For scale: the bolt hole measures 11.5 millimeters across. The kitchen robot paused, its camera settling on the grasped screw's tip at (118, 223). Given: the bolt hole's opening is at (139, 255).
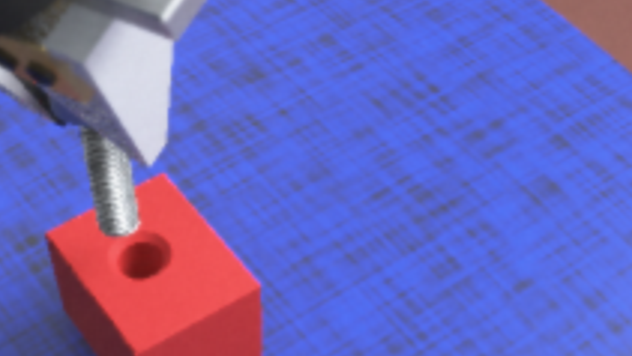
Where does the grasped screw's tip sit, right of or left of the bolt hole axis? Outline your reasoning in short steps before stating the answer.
Leading end at (118, 223), bolt hole at (139, 255)
Gap along the axis ≈ 11.8 mm
Pushed straight in, it lands at (124, 255)
Its miss has a component of 15.3 px left
Scale that way ≈ 4.22 px/mm
Offset = 15.3 / 4.22 = 3.6 mm
Answer: left
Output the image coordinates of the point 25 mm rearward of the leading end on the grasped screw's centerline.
(104, 143)
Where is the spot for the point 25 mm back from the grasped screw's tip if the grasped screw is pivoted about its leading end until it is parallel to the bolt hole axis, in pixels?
(106, 149)
